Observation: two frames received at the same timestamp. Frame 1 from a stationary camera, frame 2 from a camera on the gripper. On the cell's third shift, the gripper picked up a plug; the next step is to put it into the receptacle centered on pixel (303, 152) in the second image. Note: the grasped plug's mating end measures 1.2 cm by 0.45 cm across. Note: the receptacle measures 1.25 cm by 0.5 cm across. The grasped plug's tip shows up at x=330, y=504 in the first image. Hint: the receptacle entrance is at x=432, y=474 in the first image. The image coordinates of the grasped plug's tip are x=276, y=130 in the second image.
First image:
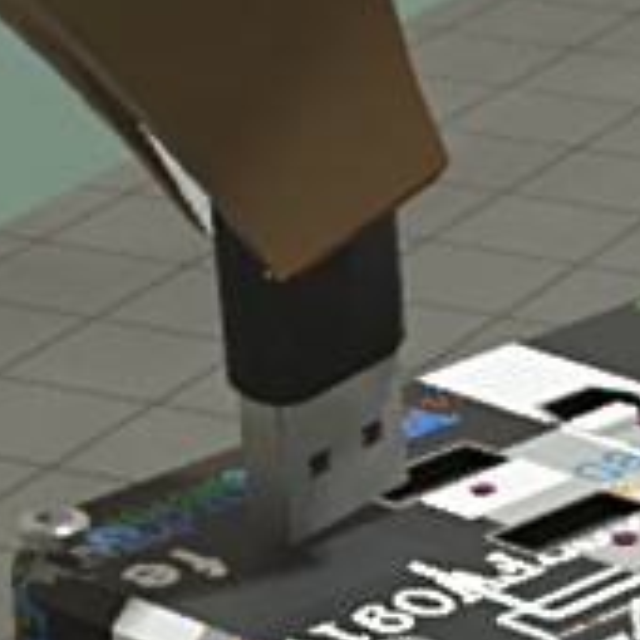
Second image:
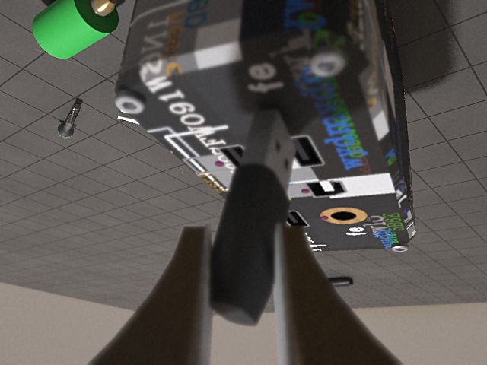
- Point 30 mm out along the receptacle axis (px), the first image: x=423, y=91
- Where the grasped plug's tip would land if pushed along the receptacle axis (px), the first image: x=330, y=525
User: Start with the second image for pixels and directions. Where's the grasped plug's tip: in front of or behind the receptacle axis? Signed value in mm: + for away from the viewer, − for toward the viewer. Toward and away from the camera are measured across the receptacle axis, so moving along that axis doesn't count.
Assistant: -11.1
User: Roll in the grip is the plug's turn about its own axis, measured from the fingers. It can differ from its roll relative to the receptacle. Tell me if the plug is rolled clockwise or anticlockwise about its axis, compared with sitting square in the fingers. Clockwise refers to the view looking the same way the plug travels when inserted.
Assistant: Anticlockwise
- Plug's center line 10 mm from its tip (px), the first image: x=319, y=387
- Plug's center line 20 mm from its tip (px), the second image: x=253, y=226
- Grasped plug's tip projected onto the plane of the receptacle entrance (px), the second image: x=276, y=122
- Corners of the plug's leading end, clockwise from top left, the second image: x=254, y=110, x=278, y=108, x=296, y=149, x=274, y=150
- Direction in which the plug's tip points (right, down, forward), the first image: [0.00, 0.83, 0.56]
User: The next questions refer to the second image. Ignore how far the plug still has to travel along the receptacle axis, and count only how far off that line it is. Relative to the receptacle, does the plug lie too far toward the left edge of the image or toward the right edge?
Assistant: It lies too far toward the left edge.
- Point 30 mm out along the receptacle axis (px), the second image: x=300, y=298
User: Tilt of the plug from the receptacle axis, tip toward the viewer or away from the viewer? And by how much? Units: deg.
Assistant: 7 degrees away
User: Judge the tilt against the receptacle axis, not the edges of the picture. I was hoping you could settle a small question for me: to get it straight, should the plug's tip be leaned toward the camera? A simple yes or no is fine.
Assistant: Yes
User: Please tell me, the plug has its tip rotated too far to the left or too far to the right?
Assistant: Too far to the right.
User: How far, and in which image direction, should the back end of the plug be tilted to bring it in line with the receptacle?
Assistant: 8° to the right
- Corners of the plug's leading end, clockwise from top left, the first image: x=248, y=528, x=367, y=461, x=410, y=481, x=291, y=549
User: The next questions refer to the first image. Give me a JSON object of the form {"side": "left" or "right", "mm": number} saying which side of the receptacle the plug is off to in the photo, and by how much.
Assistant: {"side": "left", "mm": 7.6}
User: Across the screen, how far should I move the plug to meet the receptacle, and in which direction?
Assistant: 7.6 mm to the right
